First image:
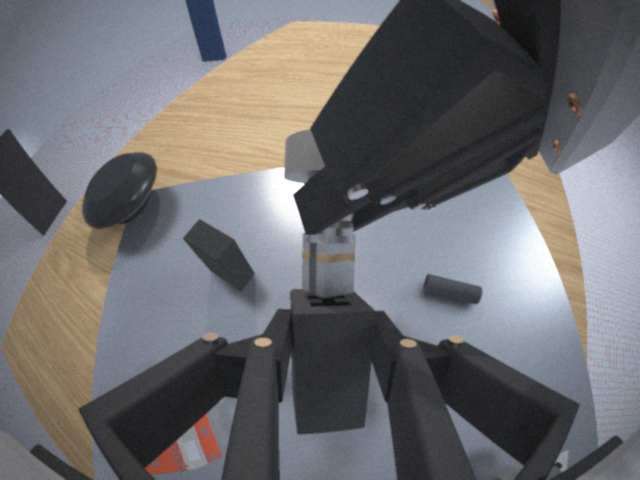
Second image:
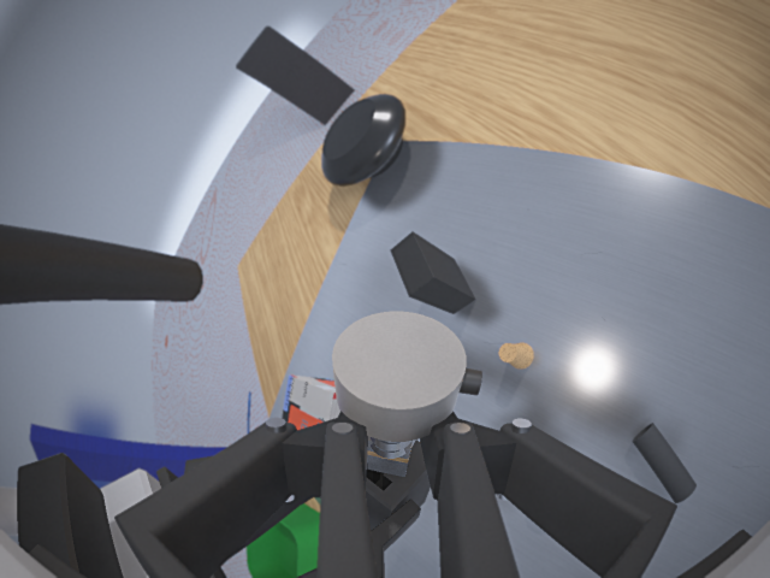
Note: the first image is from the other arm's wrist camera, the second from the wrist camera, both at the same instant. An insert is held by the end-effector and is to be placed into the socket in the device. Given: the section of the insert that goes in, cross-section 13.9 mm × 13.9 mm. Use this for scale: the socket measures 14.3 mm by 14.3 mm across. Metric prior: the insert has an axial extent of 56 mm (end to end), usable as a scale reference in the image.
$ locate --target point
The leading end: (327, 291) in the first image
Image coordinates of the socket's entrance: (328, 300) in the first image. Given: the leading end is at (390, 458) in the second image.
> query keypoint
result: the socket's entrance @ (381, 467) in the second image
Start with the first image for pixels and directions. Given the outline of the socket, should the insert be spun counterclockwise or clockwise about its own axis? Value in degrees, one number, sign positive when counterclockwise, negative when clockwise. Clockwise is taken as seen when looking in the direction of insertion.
-28
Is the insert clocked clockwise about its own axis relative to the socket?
No
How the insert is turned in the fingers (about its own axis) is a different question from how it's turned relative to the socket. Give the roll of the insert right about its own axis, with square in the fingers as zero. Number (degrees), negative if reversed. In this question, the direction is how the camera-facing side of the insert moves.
-14
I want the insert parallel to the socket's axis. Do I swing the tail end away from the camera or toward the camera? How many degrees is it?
0 deg
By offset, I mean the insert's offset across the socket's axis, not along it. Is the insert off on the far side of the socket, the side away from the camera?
Yes
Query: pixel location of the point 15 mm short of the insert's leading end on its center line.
(328, 252)
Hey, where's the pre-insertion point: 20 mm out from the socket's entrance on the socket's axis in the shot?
(329, 245)
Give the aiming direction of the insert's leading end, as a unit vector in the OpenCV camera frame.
[-0.02, 1.00, 0.05]
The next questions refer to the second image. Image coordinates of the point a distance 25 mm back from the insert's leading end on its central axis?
(393, 422)
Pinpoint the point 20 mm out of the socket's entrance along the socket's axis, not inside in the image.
(383, 441)
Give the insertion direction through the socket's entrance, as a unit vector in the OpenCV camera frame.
[-0.05, 0.85, 0.53]
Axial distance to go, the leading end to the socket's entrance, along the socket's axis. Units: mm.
2.1 mm
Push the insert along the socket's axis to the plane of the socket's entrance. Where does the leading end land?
(390, 460)
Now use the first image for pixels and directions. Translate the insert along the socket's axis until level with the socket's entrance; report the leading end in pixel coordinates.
(327, 297)
